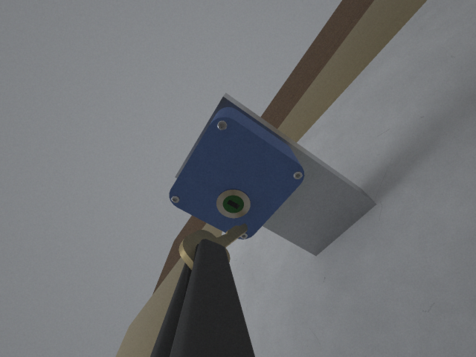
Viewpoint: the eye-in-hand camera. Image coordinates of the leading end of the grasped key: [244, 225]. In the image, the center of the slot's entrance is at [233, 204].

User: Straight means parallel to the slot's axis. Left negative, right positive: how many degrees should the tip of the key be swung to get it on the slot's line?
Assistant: -26.5°
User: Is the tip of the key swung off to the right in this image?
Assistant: Yes.
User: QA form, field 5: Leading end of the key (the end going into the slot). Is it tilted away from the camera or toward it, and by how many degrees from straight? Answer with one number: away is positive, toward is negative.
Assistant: 19.7°
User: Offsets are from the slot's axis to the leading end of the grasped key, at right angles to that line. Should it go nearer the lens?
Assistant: Yes
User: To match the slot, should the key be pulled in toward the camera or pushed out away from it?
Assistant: Pulled in
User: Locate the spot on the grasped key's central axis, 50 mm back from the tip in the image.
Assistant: [192, 261]
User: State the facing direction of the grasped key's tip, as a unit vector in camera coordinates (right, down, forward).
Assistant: [0.46, -0.10, 0.88]
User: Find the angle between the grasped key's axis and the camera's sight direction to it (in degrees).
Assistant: 31.3 degrees
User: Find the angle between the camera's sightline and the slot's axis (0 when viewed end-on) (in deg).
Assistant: 33.9 degrees
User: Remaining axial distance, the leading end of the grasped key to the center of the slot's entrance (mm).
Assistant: 2.1 mm
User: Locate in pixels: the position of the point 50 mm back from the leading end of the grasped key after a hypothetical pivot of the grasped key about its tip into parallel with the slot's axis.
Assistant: [245, 304]
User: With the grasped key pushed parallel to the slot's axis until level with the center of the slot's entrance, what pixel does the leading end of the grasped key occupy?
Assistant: [244, 223]
